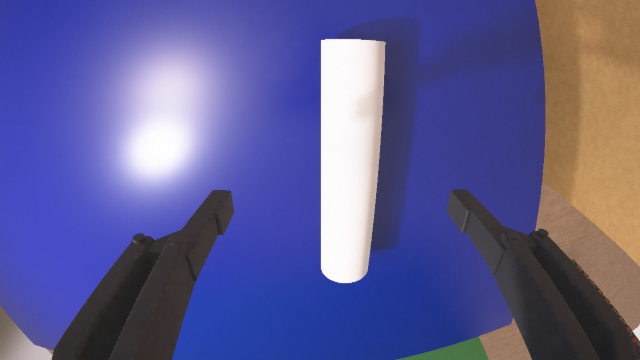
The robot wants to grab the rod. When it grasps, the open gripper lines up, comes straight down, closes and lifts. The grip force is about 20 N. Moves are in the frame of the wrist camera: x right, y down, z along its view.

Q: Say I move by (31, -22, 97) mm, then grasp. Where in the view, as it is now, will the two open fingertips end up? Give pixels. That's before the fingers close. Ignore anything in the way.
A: (309, 163) and (431, 163)

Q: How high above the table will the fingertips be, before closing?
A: 8 mm

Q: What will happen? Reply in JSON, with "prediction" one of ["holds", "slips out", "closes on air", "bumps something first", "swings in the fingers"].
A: {"prediction": "holds"}
